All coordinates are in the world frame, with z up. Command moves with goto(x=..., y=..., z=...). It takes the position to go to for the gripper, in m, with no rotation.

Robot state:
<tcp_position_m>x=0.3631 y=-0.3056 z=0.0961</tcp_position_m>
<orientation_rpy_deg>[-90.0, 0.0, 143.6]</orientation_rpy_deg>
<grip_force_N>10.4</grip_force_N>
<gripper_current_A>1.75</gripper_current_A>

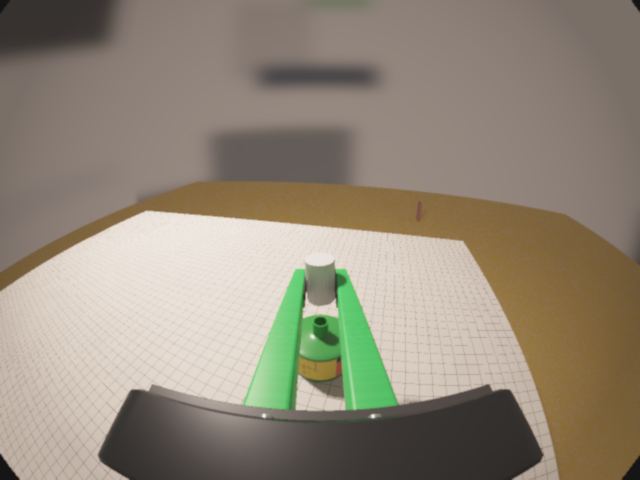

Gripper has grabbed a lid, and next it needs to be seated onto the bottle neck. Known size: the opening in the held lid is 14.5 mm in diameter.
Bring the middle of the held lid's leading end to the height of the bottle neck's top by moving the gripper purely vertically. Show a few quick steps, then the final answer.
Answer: Now at x=0.3631 y=-0.3056 z=0.0961
Move by x=0.0000 y=0.0000 z=-0.0339
x: 0.3631 + 0.0000 = 0.3631
y: -0.3056 + 0.0000 = -0.3056
z: 0.0961 - 0.0339 = 0.0622
Final answer: goto(x=0.3631, y=-0.3056, z=0.0622)
